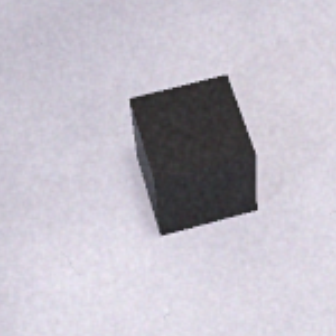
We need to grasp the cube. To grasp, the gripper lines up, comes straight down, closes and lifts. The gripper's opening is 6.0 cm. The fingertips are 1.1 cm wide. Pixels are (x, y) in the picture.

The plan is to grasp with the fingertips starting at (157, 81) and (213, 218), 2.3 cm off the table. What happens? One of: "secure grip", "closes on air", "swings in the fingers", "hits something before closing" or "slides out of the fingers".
secure grip
